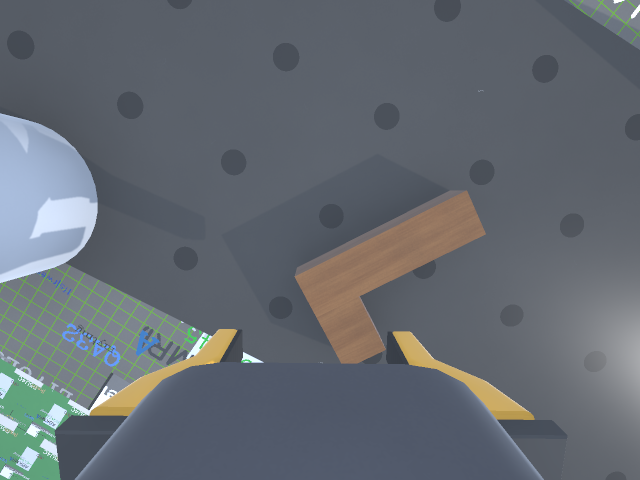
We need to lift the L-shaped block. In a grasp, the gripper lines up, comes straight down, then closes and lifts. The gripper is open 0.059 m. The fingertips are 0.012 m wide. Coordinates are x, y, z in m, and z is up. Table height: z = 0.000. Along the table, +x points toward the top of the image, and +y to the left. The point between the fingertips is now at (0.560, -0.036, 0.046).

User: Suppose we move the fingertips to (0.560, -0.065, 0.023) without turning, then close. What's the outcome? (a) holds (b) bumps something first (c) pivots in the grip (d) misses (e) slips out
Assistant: d

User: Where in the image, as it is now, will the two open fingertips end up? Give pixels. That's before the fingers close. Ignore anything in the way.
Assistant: (314, 320) and (435, 322)

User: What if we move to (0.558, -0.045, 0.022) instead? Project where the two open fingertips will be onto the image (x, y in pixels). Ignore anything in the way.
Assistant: (274, 323) and (394, 324)

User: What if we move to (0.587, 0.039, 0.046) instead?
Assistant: (51, 281) and (201, 283)

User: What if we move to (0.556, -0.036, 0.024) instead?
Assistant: (253, 330) and (376, 331)

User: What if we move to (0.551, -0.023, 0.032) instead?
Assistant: (222, 347) and (350, 349)

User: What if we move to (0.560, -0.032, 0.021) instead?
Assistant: (246, 318) and (366, 320)

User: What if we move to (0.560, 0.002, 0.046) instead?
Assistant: (151, 343) and (295, 345)

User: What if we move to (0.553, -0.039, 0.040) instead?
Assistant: (254, 351) and (390, 352)
